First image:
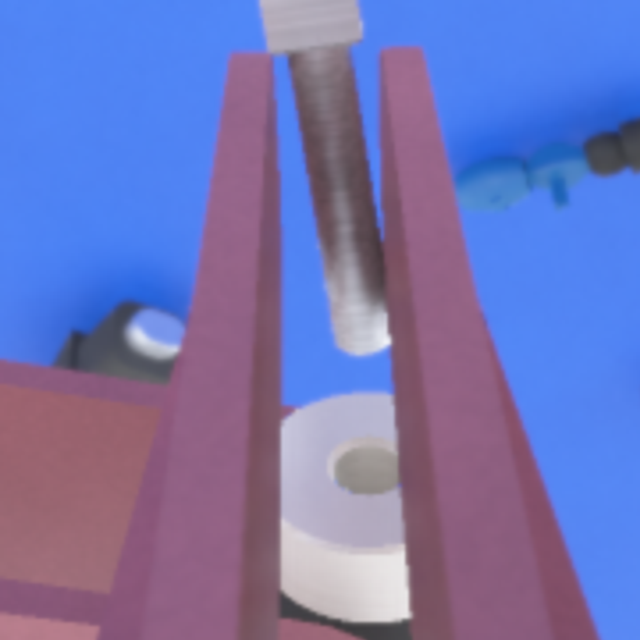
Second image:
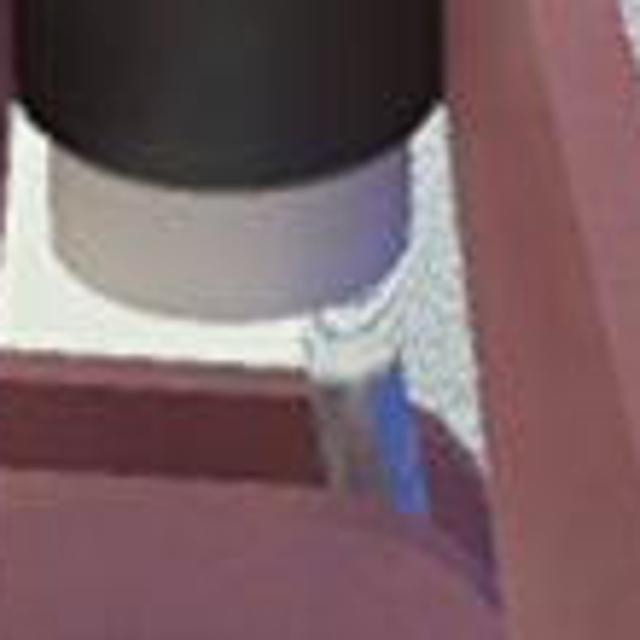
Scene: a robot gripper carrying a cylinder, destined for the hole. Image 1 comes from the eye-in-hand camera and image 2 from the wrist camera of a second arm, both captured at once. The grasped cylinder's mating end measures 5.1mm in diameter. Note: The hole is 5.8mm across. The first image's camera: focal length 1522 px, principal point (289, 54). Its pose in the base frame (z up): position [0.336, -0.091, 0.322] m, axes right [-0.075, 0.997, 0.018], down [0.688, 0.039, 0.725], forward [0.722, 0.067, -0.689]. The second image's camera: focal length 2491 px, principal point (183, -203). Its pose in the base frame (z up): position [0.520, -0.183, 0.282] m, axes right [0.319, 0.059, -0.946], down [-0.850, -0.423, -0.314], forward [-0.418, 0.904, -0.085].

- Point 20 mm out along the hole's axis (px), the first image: (364, 259)
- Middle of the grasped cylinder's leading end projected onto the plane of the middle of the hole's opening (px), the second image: (354, 232)
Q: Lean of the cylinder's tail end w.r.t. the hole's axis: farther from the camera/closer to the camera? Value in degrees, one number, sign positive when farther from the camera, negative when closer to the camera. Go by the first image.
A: 9
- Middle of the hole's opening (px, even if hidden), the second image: (230, 234)
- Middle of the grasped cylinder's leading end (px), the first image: (365, 341)
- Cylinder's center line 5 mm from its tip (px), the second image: (368, 441)
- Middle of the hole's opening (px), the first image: (369, 465)
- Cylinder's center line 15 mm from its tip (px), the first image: (339, 175)
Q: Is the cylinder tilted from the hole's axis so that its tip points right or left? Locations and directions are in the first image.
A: Right
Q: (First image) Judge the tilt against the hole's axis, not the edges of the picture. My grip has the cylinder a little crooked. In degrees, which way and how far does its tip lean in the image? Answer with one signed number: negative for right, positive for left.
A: -7°
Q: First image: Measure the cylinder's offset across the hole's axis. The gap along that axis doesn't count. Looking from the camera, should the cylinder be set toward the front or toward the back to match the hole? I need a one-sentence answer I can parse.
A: It should be set toward the front.
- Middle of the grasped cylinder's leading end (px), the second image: (353, 355)
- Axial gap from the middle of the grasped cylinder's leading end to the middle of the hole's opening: 0.7 cm
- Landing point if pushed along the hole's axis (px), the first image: (367, 412)
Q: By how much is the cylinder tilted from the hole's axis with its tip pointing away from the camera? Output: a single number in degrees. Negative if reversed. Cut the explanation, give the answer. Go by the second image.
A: 7
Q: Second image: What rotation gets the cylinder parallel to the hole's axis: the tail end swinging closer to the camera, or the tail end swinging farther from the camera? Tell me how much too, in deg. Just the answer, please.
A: 7 degrees farther
